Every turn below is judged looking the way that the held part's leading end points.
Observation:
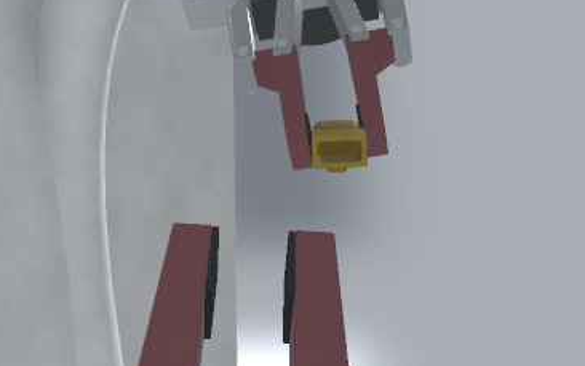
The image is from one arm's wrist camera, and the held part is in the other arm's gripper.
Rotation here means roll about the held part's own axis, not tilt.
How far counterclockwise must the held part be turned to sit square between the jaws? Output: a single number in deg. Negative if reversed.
-8
